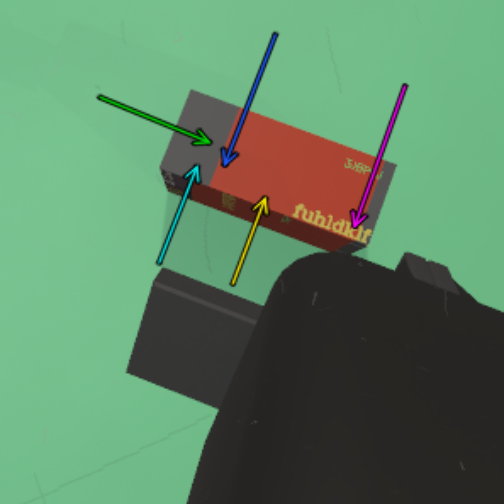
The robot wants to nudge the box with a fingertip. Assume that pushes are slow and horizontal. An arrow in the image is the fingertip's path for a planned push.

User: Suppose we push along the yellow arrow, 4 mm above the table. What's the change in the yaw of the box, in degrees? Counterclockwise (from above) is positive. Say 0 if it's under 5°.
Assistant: 0
